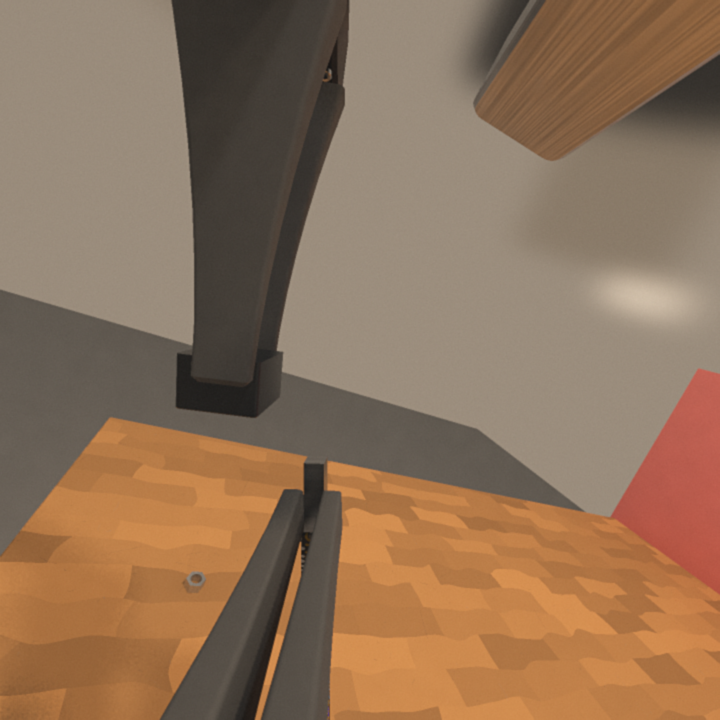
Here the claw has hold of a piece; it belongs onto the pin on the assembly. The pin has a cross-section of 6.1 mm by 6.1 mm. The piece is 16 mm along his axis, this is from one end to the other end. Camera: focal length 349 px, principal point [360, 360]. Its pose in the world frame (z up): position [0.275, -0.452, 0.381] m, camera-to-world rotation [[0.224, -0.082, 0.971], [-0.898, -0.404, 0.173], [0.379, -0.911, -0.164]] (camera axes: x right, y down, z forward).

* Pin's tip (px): [315, 459]
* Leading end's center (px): [232, 402]
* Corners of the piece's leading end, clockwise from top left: [173, 408], [213, 388], [280, 397], [256, 418]
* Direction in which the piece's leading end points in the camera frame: [-0.11, 0.98, 0.16]
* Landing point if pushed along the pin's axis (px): [233, 455]
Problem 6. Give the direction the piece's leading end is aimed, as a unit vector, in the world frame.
[0.05, -0.27, -0.96]
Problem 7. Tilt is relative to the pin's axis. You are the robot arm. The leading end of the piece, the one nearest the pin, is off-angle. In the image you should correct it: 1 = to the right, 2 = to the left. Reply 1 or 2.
1
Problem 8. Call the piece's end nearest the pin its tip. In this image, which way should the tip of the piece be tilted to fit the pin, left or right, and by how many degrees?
Right, 4 degrees
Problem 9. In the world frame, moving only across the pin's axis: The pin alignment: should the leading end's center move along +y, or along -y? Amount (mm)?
23.9 mm -y
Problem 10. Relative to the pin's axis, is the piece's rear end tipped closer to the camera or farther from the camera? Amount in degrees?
5° closer
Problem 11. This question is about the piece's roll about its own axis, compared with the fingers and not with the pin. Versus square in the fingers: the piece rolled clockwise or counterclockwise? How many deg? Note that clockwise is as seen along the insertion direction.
6° clockwise
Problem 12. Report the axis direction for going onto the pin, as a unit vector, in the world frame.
[0.00, -0.38, -0.93]
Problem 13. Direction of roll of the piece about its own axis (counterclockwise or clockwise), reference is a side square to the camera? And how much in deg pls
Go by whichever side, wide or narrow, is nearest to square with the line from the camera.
23° clockwise
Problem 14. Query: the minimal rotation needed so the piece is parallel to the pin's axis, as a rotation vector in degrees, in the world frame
[-6, 3, -1]
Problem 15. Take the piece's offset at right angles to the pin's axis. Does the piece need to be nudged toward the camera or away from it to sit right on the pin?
Toward it
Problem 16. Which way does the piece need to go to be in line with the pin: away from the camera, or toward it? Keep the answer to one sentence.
It needs to go toward the camera.
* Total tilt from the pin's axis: 7°
